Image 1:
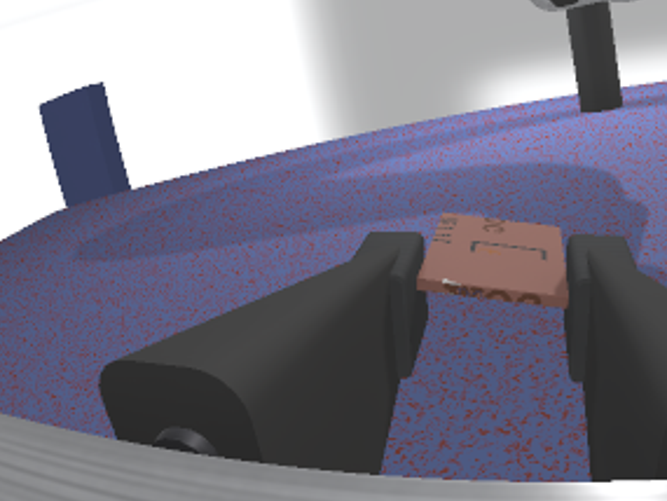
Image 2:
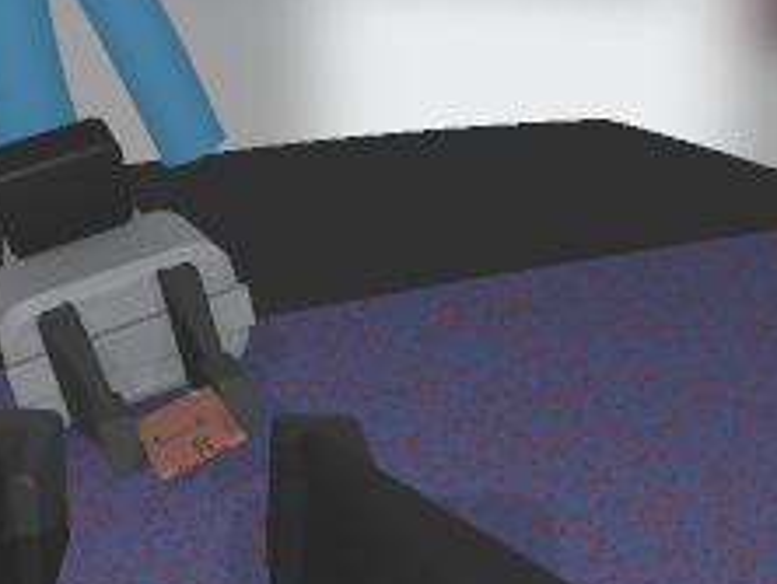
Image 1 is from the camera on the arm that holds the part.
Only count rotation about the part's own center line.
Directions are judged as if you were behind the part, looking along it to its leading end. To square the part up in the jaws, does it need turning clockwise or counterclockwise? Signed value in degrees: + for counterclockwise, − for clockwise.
7
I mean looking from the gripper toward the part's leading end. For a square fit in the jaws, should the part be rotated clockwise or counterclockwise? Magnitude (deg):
7 degrees counterclockwise
